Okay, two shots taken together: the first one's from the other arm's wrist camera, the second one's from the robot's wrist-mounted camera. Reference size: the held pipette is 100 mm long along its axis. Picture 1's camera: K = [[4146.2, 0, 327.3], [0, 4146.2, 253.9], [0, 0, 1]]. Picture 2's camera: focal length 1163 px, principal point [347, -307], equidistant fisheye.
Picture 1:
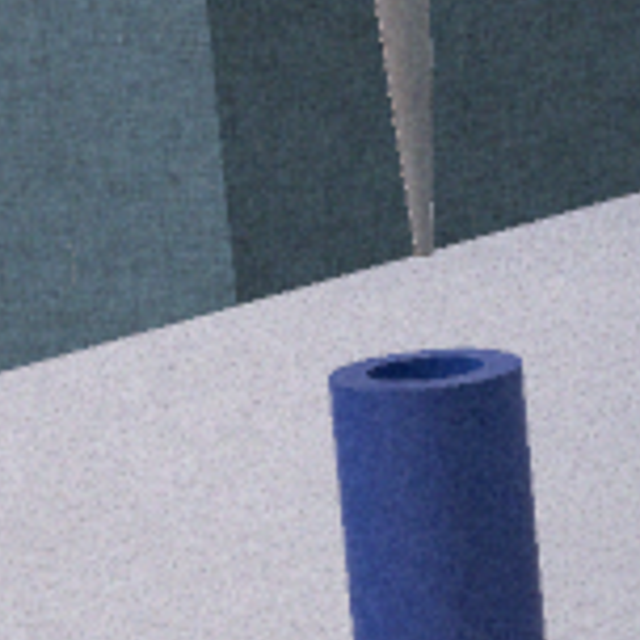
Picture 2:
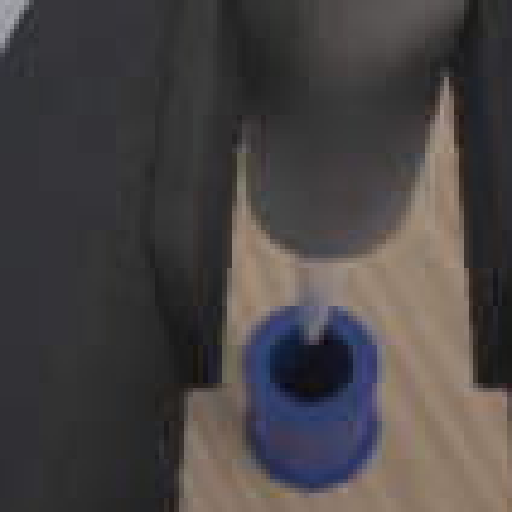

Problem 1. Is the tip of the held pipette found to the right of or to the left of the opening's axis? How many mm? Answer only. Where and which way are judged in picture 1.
Right, 0.8 mm
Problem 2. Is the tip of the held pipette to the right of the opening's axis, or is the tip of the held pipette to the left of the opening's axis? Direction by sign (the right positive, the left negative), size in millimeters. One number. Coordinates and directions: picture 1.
0.8
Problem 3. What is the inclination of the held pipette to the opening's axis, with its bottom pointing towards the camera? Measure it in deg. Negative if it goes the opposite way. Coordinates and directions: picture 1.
-3
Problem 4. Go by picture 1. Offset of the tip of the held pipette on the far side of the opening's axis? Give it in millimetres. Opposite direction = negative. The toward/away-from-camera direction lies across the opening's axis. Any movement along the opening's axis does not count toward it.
-0.8
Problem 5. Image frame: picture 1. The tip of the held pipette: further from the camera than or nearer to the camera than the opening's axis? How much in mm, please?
Nearer, 0.8 mm
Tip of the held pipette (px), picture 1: [424, 254]
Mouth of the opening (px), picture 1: [424, 368]
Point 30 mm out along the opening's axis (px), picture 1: [391, 1]
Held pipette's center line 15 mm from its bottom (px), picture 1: [408, 71]
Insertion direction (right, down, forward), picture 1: [0.09, 0.98, 0.17]
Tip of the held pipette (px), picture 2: [311, 336]
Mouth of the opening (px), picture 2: [311, 364]
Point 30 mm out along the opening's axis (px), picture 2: [310, 294]
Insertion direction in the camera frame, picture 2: [-0.03, 0.72, 0.69]
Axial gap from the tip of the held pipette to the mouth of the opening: 9.5 mm
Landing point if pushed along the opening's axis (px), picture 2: [311, 355]
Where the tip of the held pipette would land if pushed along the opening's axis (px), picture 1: [434, 369]
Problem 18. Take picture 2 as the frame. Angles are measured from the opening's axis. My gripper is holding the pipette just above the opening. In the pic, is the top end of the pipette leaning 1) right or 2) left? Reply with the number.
1
